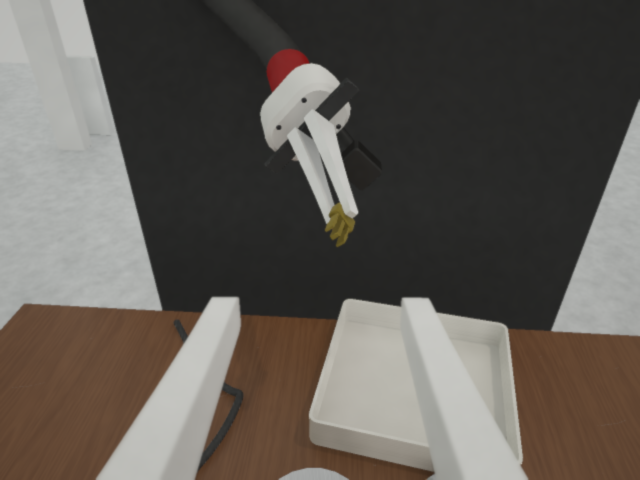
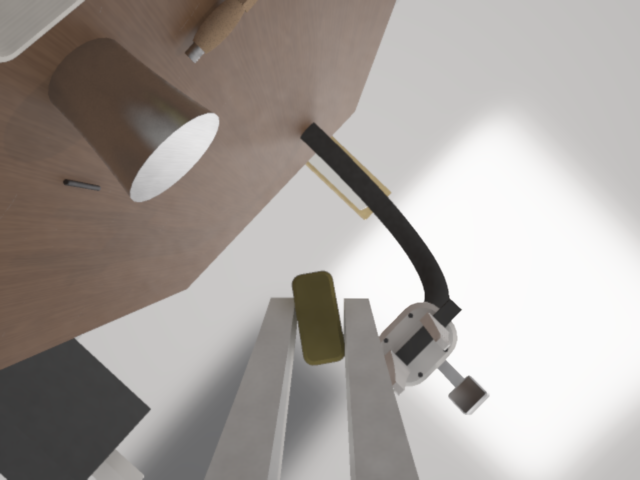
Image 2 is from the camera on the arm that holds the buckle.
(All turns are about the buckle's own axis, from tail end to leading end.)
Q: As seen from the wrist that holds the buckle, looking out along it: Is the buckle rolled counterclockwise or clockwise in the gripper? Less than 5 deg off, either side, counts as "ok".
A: Counterclockwise
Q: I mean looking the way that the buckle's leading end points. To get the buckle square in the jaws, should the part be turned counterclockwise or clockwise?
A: Clockwise
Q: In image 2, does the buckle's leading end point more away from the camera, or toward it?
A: Away
